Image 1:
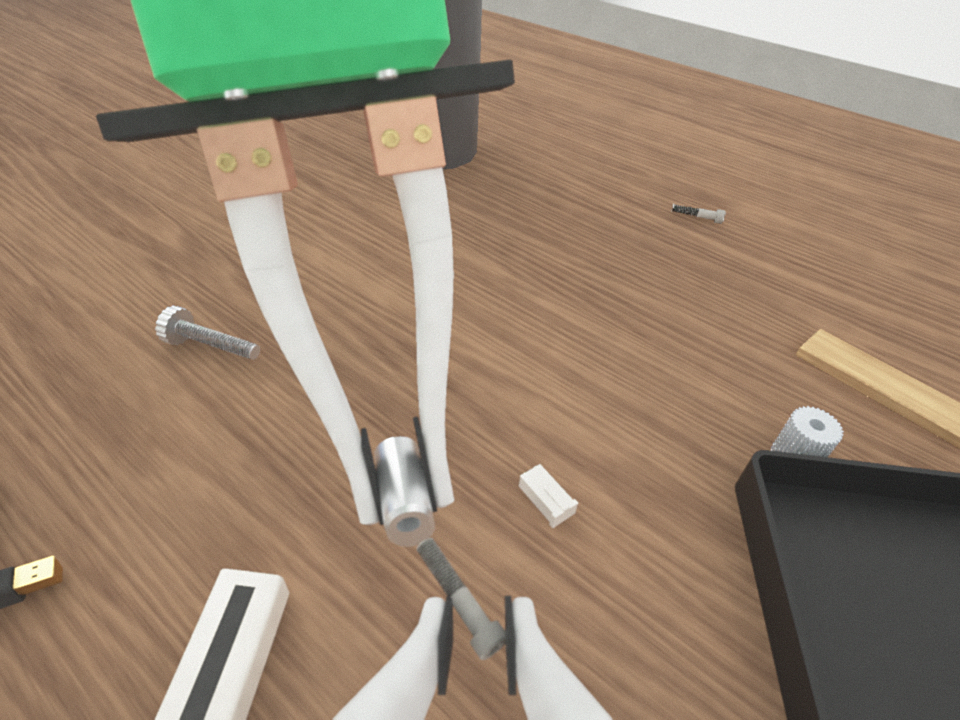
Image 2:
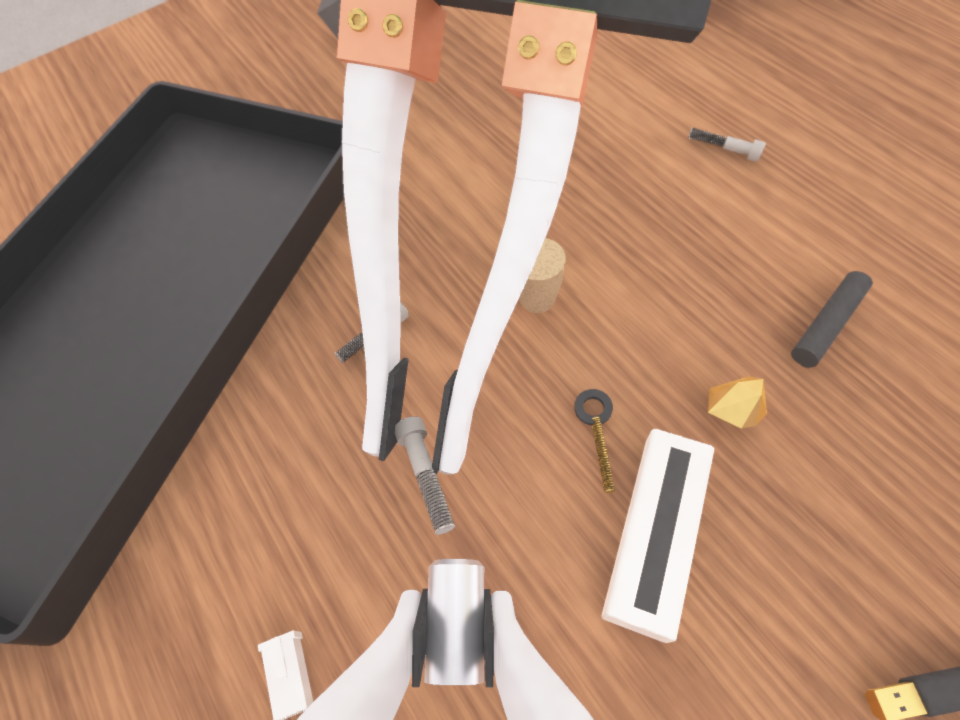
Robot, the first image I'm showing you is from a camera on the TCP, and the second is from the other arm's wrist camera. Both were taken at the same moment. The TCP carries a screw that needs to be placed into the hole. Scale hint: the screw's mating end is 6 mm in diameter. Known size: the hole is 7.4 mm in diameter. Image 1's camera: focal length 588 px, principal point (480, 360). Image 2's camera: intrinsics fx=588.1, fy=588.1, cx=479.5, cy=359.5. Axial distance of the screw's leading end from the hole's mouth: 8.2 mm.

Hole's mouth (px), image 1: (408, 524)
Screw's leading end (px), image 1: (424, 544)
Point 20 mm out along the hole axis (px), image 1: (419, 584)
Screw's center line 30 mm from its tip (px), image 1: (484, 632)
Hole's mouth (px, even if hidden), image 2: (457, 561)
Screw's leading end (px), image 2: (445, 529)
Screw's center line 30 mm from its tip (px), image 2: (412, 437)
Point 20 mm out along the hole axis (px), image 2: (459, 487)
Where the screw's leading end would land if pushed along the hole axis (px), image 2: (444, 560)
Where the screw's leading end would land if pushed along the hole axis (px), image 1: (420, 521)

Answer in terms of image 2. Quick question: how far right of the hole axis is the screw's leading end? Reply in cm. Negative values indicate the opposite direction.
-0.4

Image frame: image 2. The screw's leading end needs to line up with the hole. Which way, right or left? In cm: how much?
Right, 0.4 cm

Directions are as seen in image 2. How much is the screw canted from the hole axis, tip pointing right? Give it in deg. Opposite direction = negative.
21

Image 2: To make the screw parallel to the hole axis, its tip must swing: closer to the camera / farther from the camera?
Farther

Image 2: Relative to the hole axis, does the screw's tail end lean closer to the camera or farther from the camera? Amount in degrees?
Farther, 10 degrees
